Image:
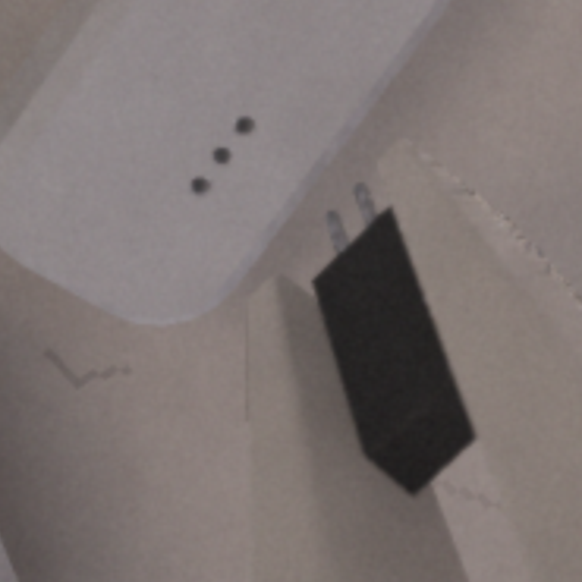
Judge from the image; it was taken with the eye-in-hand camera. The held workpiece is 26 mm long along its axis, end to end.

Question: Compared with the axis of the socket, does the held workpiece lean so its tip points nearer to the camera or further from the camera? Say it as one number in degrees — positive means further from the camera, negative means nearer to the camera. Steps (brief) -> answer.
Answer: If it were straight, the held workpiece would be seen about 31° from end-on
It's seen about 27° from end-on
Its rear end leans 31 - 27 = 4° nearer to the camera, so its tip points further from the camera
Answer: 4
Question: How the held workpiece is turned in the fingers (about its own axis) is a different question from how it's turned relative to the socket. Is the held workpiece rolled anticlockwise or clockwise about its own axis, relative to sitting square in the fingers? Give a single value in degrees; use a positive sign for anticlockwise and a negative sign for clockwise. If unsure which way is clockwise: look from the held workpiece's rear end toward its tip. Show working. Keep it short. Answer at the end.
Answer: Across its tip, its midline runs from [327, 222] to [394, 157]
Square in the fingers, that would run from [329, 223] to [392, 156]
So it's rolled about 3° clockwise
Answer: -3
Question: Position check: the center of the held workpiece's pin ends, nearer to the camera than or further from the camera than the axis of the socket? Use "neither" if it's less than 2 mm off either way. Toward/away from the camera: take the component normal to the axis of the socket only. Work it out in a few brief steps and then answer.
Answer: Tip at [360, 190], socket at [222, 156]
Gap along the axis ≈ 2.4 mm
Pushed straight in, it lands at [354, 172]
Its miss has a component of 46.8 px further from the camera
Scale that way ≈ 13.9 px/mm
Offset = 46.8 / 13.9 = 3.4 mm
Answer: Further
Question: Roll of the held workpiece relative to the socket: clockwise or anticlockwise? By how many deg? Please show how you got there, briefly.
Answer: Across its tip, its midline runs from [327, 222] to [394, 157]
Matched to the socket, that would run from [334, 227] to [387, 153]
So it's rolled about 10° clockwise
Answer: 10° clockwise
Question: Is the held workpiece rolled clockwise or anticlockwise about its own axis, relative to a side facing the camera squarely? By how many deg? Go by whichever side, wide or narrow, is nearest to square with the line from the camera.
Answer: 26° anticlockwise
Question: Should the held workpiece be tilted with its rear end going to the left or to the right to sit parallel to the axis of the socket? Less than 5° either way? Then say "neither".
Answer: neither
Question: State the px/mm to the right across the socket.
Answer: 15.6
